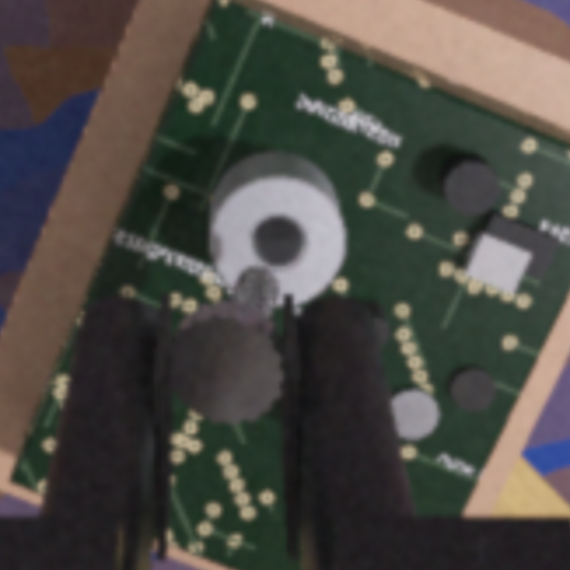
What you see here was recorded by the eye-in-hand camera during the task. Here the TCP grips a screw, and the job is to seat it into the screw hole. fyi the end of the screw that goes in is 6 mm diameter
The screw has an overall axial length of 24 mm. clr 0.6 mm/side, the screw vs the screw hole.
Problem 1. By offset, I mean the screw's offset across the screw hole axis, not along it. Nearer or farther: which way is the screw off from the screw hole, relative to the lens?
Farther
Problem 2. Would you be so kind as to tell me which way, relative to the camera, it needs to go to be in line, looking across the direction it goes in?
Toward the camera
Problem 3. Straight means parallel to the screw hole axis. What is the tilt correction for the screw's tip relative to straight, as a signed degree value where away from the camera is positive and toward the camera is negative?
+6.1°
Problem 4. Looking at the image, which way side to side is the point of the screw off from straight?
Right
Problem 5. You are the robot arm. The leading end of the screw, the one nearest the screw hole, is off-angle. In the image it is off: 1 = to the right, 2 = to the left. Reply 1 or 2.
1
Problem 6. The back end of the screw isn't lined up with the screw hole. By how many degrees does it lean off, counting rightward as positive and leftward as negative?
-11.7°
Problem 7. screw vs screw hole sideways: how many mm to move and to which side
3.0 mm, right
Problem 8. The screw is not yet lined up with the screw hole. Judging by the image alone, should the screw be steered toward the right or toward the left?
Toward the right
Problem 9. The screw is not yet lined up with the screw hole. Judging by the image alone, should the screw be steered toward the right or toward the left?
Toward the right
